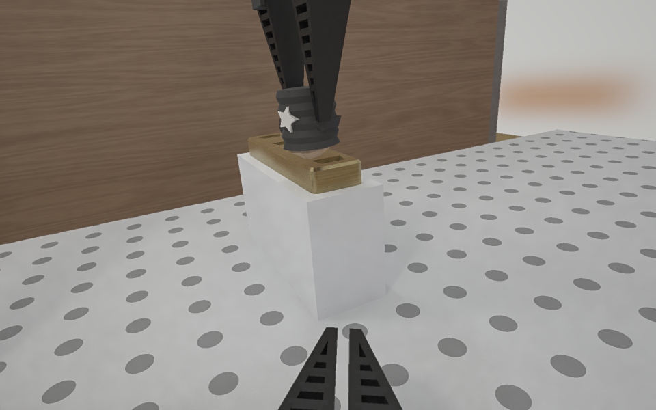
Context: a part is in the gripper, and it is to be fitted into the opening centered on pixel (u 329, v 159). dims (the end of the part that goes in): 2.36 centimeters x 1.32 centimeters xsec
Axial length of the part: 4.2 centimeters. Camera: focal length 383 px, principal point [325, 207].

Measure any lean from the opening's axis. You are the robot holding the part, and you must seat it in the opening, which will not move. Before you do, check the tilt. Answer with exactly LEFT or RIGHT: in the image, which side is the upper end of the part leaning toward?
LEFT

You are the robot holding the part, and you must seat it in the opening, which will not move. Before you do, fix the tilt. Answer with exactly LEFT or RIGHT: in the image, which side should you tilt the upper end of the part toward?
RIGHT

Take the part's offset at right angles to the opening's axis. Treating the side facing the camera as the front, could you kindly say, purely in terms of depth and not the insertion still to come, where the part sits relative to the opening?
In front of it

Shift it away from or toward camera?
Away

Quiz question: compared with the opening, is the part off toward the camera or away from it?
Toward it

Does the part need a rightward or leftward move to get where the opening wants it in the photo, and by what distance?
Rightward, 10.7 mm

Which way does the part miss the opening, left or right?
left
